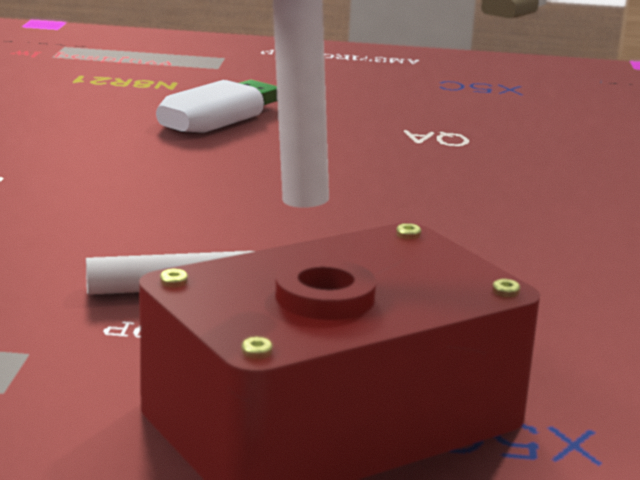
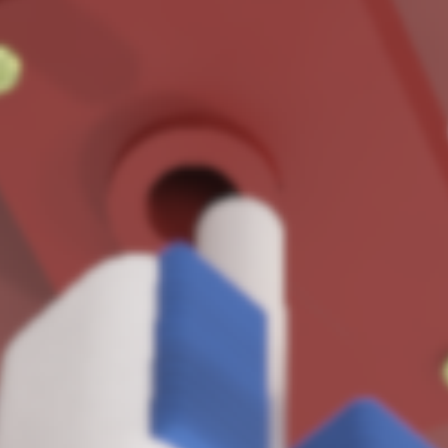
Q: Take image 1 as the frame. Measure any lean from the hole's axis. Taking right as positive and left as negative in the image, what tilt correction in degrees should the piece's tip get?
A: -5°
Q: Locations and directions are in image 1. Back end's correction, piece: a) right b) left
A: a
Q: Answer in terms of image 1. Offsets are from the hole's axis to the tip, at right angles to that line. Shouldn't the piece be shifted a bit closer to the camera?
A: Yes
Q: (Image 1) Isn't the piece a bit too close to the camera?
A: No
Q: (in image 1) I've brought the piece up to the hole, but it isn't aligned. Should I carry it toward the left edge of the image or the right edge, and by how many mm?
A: The right edge, 3.9 mm
